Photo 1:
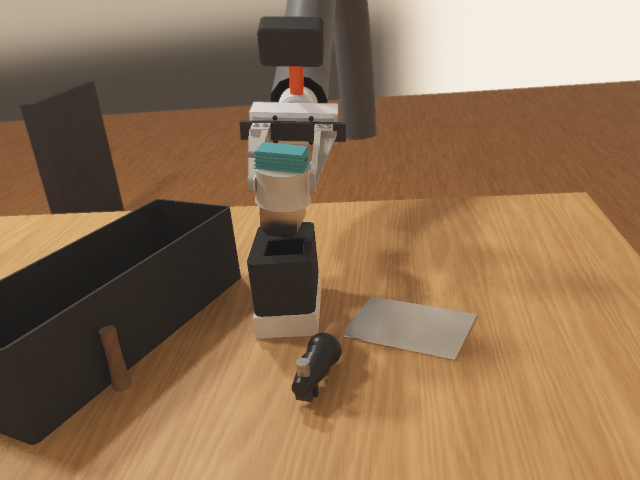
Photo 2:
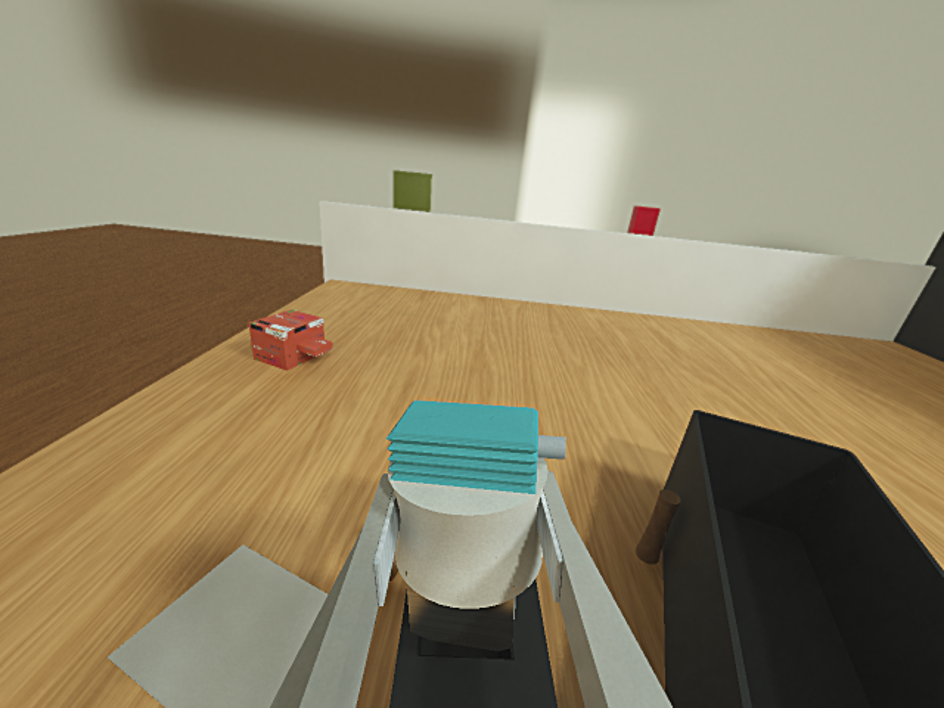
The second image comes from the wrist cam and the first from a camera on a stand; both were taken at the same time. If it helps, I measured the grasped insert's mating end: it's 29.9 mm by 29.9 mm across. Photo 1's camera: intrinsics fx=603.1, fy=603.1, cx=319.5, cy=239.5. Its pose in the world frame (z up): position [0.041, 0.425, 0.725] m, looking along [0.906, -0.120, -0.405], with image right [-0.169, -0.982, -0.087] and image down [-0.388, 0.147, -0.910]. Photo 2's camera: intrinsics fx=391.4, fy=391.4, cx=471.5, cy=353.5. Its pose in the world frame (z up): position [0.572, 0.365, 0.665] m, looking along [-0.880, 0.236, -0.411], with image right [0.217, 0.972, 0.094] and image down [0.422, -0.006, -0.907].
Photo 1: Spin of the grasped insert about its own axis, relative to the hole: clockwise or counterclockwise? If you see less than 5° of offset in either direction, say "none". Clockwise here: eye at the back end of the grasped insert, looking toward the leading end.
Clockwise

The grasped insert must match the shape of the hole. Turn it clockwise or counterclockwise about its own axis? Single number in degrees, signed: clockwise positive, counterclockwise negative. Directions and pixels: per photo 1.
-10

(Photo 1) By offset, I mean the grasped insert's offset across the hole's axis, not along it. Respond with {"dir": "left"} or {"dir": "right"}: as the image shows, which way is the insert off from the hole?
{"dir": "right"}

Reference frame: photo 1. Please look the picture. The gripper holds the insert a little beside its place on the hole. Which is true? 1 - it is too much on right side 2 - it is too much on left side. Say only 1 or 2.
1

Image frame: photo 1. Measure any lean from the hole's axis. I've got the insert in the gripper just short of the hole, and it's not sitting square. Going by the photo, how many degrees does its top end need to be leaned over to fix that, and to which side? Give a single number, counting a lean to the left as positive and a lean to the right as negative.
5°

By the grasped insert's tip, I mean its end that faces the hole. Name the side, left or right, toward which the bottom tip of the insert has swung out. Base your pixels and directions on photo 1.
left

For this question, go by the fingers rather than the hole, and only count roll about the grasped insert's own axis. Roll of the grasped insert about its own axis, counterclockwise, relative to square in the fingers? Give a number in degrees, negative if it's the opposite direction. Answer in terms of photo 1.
-10

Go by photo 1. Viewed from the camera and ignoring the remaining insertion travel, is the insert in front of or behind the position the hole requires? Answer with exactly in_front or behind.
behind

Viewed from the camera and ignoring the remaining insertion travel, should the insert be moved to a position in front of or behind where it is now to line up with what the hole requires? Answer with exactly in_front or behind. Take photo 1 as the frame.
in_front

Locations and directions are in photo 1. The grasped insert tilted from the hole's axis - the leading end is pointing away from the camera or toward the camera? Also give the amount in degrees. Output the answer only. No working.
7° away
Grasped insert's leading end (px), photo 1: (283, 230)
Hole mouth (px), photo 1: (284, 246)
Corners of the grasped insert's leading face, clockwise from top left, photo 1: (274, 223), (299, 226), (293, 238), (267, 235)
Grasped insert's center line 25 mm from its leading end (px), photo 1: (283, 203)
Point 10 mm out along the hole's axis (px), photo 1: (283, 235)
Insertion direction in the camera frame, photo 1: [0.09, 0.91, 0.41]
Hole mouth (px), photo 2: (465, 608)
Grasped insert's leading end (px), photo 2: (469, 613)
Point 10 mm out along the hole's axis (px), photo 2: (468, 589)
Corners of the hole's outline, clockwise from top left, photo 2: (427, 567), (503, 571), (511, 656), (418, 652)
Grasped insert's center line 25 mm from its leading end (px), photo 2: (468, 553)
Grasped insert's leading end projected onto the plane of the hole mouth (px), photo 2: (466, 632)
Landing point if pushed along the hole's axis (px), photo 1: (285, 242)

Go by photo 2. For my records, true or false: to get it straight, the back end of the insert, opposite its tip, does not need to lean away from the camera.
True

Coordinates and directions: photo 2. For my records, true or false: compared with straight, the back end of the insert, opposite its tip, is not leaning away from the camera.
False
